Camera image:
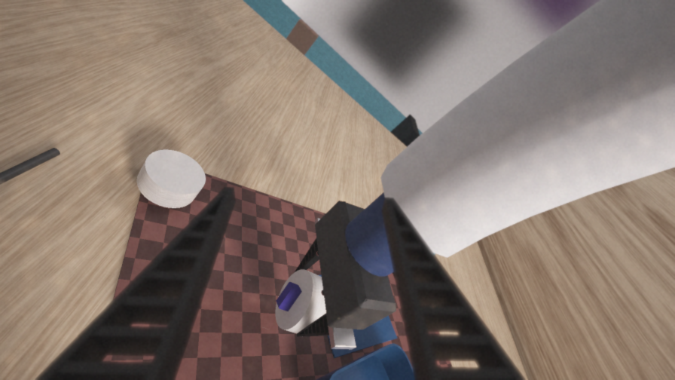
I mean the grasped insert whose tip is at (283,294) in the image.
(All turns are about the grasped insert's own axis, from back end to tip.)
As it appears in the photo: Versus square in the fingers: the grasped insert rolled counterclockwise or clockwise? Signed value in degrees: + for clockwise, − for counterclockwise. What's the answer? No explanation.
-31

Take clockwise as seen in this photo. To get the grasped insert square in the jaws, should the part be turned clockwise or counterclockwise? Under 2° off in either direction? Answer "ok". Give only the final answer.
Clockwise

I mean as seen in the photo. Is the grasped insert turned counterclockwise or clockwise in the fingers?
Counterclockwise
